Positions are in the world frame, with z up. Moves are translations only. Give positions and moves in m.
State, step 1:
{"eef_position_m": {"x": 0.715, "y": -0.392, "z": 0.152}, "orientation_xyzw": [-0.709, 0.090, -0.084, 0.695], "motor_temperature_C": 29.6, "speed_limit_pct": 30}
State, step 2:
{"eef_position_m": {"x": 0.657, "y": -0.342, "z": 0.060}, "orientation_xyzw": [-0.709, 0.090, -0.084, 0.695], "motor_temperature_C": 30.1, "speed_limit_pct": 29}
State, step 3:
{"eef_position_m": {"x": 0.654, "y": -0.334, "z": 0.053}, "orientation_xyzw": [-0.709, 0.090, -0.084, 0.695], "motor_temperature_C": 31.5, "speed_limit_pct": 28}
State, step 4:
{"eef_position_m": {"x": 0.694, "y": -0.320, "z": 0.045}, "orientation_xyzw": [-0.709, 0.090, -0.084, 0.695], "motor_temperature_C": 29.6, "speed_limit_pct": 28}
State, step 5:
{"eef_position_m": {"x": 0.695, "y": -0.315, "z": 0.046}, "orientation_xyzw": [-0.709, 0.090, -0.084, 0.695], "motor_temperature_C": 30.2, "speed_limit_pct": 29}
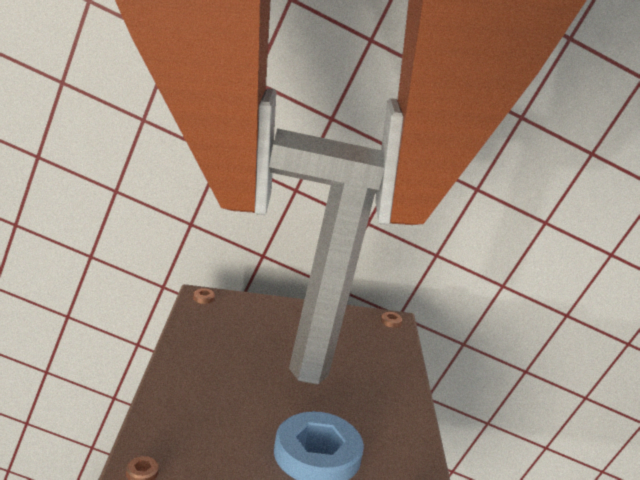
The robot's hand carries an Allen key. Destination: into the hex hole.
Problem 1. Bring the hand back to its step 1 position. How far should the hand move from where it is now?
{"x": 0.020, "y": -0.077, "z": 0.106}
